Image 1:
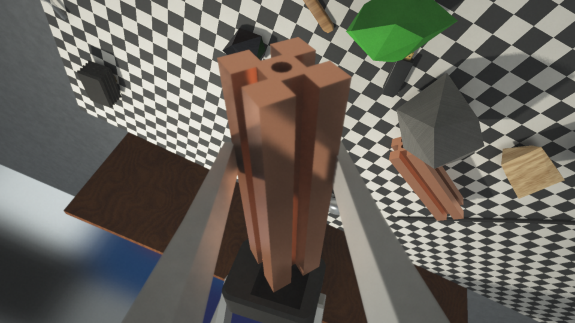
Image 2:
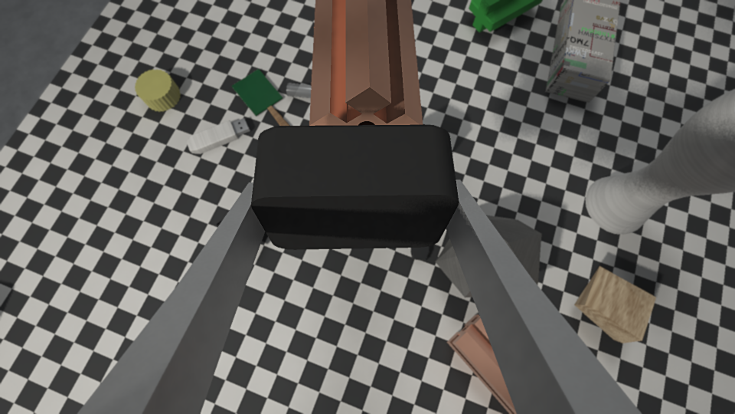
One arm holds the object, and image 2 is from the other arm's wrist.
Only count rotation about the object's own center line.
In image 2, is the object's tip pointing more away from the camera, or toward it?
Toward
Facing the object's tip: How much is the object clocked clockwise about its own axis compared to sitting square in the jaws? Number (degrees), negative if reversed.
29
